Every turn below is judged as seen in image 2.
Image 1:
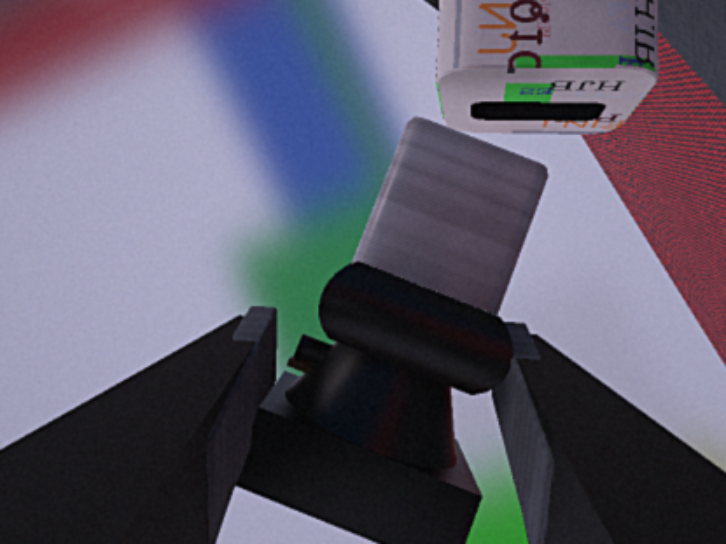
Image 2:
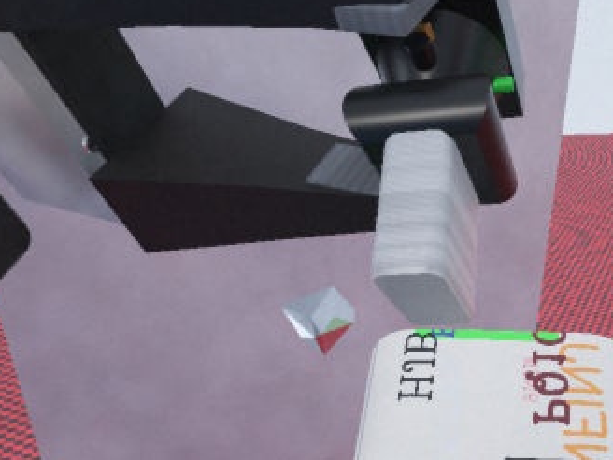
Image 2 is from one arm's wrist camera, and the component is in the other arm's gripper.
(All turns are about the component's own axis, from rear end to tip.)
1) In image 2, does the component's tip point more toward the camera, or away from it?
Toward
